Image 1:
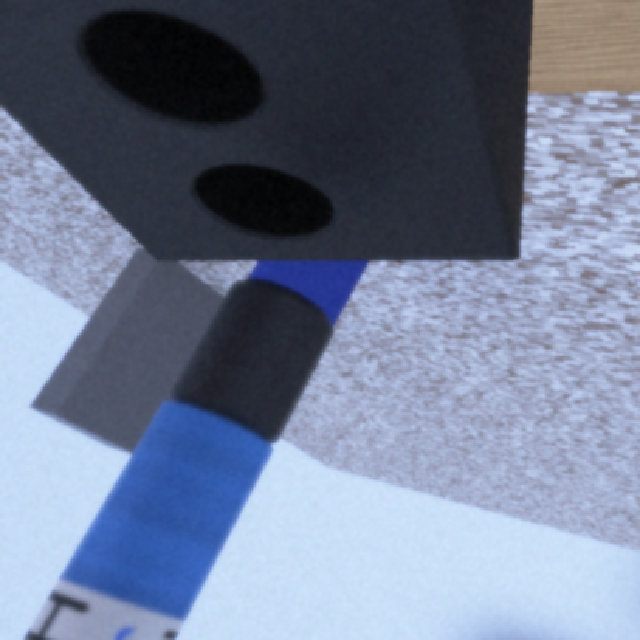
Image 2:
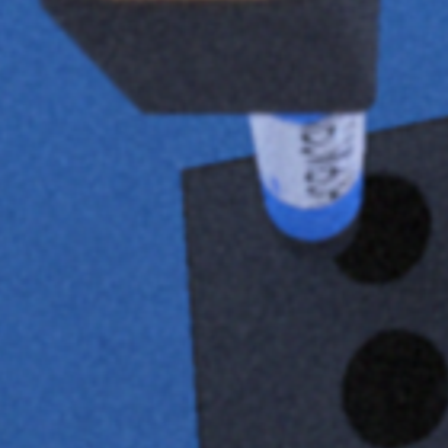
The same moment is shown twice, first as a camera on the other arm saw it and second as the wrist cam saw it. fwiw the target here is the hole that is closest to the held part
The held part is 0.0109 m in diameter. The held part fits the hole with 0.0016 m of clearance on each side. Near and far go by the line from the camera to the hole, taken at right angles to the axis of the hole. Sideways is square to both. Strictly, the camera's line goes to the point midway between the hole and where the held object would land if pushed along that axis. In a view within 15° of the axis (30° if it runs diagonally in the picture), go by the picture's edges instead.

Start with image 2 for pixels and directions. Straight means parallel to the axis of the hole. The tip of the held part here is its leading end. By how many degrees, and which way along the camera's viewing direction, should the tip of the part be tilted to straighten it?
15° toward the camera

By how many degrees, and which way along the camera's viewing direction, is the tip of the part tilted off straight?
15° away from the camera

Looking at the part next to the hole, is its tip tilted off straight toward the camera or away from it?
Its tip is tilted off away from the camera.

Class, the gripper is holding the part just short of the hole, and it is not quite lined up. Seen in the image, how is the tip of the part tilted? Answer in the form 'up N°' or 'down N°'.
down 10°

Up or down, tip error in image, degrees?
Down 10°

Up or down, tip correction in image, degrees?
Up 10°

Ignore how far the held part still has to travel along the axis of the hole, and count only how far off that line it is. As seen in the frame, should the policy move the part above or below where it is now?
Above

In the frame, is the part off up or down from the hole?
down

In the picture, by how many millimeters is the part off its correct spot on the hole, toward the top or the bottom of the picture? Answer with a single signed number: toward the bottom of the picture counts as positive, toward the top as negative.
+3 mm

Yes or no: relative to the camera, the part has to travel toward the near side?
Yes

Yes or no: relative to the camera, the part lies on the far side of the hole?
Yes

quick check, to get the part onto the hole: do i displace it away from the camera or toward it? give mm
toward the camera, 3 mm
